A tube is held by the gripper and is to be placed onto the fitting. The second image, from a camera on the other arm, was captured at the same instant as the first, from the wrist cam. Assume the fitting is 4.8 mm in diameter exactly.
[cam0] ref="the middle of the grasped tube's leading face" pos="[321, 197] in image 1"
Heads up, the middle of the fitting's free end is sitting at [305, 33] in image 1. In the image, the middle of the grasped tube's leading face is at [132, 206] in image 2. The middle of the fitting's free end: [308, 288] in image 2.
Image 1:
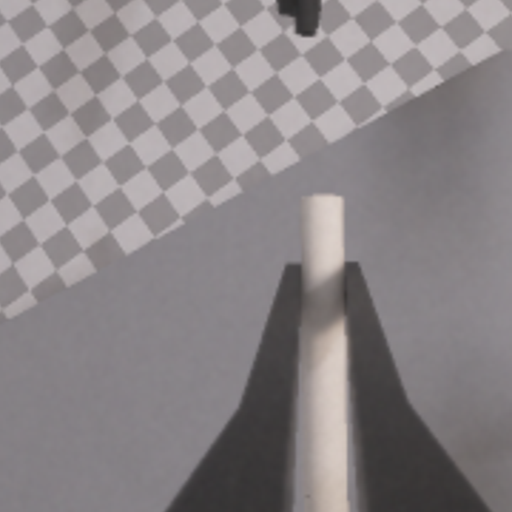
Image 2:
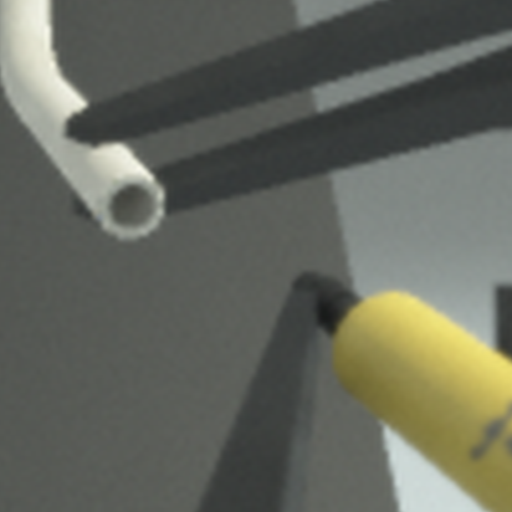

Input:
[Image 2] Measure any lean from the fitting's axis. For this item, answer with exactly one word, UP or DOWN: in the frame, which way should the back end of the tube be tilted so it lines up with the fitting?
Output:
DOWN
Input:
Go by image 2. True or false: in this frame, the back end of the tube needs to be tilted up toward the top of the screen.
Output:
False
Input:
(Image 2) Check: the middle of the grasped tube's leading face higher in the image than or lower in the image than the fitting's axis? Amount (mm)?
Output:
Higher, 3.3 mm
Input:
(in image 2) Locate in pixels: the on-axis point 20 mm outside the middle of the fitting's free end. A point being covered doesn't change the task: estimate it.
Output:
[243, 239]
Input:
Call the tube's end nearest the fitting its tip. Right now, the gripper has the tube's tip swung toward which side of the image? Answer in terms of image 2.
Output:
Left
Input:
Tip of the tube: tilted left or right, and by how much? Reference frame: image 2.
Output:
Left by 2°
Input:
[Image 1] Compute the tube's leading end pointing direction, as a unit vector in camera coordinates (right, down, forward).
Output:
[-0.02, -0.99, 0.15]
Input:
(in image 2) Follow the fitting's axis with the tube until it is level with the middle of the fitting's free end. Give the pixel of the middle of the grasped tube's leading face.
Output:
[207, 271]
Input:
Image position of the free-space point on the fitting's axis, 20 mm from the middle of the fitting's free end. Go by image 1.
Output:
[299, 148]
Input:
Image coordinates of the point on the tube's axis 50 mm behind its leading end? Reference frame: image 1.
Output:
[325, 487]
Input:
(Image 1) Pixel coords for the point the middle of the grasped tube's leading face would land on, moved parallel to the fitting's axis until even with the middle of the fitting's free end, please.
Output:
[328, 49]
